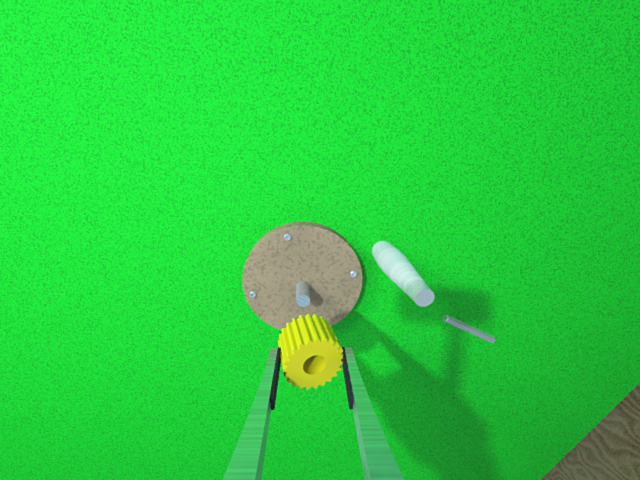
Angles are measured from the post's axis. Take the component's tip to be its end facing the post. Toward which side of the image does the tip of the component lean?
Left
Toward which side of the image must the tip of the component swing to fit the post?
Right
